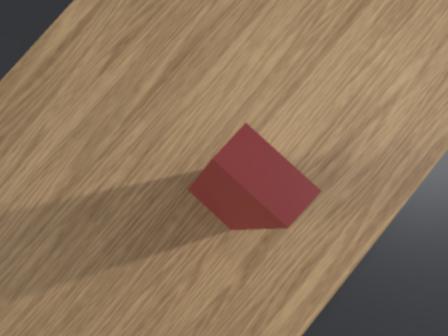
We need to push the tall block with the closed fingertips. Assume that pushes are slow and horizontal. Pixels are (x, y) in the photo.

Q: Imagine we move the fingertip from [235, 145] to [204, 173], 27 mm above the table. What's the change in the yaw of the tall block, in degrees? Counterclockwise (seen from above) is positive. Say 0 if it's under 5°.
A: 30
